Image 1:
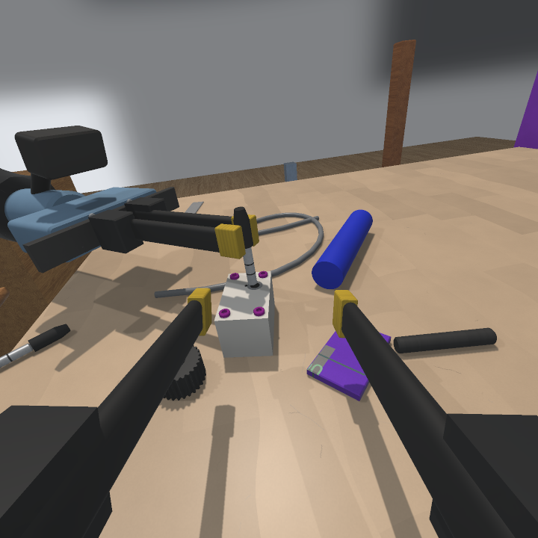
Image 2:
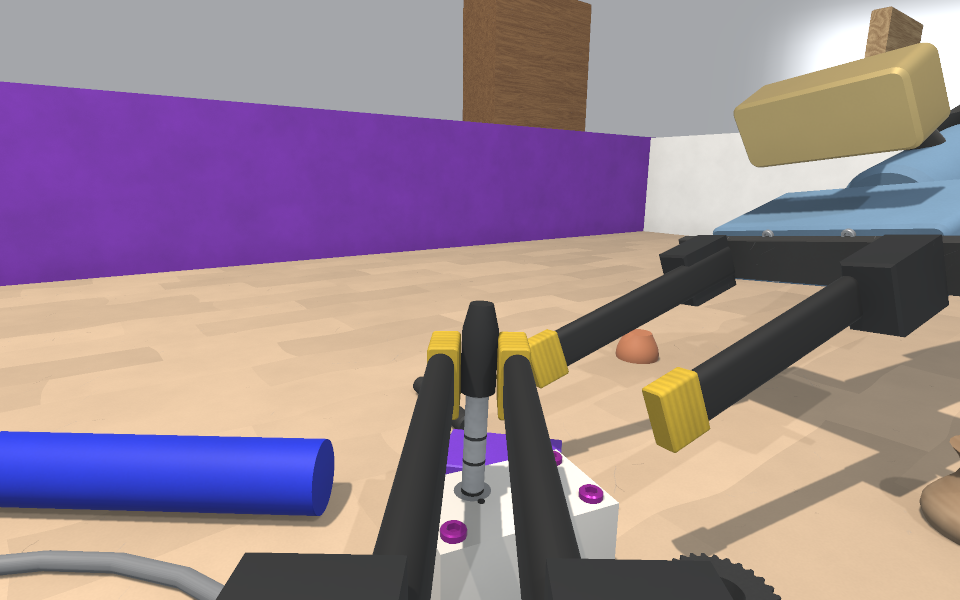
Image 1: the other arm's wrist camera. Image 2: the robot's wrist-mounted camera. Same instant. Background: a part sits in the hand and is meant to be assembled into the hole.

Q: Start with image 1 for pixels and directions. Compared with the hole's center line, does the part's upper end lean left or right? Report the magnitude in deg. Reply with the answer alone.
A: left, 1°

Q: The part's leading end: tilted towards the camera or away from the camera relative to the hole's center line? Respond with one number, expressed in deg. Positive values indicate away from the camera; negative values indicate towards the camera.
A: 2

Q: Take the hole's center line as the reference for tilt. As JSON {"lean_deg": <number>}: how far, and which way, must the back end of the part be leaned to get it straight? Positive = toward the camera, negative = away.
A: {"lean_deg": -2}

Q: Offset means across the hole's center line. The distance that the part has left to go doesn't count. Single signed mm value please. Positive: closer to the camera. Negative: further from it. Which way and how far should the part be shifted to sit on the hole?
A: 0.8

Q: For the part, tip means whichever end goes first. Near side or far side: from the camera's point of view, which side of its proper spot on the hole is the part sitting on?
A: Far side
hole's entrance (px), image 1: (254, 285)
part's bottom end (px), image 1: (252, 283)
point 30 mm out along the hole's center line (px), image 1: (249, 246)
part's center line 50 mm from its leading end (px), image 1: (240, 215)
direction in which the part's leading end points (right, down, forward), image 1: [0.12, 0.84, 0.53]
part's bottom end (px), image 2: (472, 489)
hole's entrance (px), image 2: (472, 490)
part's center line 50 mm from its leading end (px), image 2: (481, 319)
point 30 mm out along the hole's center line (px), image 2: (473, 392)
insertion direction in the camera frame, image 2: [-0.01, 0.98, 0.22]
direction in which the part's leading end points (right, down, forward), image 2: [-0.05, 0.98, 0.22]
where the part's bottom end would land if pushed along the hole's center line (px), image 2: (472, 493)
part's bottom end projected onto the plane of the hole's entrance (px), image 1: (253, 285)
